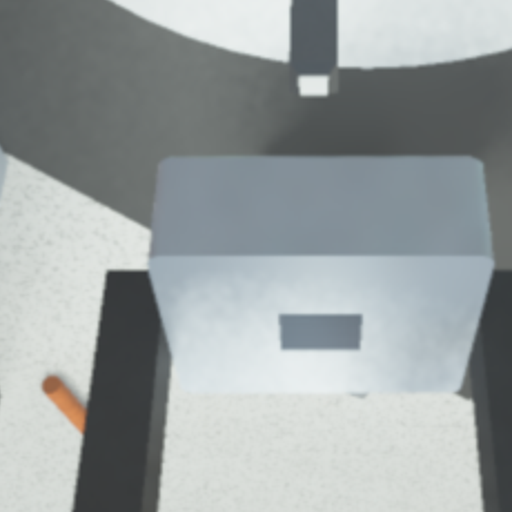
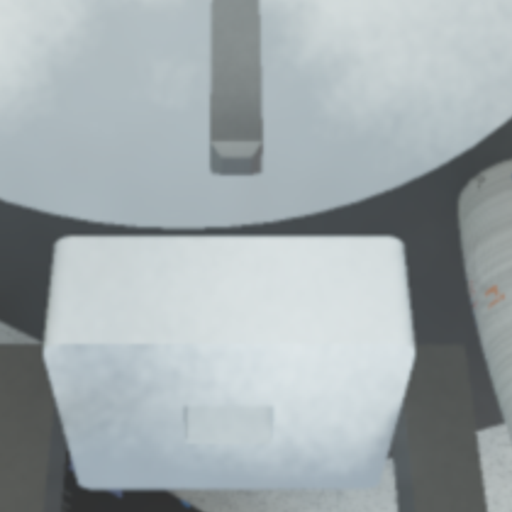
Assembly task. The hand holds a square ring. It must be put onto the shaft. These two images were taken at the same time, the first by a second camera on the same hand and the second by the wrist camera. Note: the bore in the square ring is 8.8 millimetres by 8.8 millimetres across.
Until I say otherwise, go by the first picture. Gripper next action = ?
Shift the square ring 1 mm towards the camera. Then push it straight on.
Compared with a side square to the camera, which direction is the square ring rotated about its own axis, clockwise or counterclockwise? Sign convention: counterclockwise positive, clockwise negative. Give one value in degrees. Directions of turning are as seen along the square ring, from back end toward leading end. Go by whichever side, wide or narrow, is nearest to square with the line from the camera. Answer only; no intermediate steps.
0.0
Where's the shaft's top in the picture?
[313, 85]
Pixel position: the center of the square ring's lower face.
[320, 238]
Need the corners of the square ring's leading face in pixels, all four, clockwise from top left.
[156, 155], [484, 155], [451, 305], [189, 305]
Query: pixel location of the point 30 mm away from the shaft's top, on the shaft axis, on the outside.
[312, 303]
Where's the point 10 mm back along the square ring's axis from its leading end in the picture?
[320, 319]
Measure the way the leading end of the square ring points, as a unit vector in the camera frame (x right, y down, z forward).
[0.00, -0.80, 0.60]
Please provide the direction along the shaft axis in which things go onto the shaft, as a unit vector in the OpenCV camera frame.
[0.00, -0.80, 0.60]
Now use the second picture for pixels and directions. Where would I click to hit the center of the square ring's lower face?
[229, 323]
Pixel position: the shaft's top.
[236, 166]
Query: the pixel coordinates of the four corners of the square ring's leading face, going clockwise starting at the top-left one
[53, 235], [405, 235], [370, 393], [88, 393]
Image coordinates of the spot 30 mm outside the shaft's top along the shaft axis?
[237, 401]
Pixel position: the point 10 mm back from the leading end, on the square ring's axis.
[229, 410]
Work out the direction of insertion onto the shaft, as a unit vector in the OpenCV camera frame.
[0.00, -0.80, 0.60]
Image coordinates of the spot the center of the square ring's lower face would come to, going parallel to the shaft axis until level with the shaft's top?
[229, 161]
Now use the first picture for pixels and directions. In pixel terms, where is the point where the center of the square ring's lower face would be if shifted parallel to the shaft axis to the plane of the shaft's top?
[320, 90]
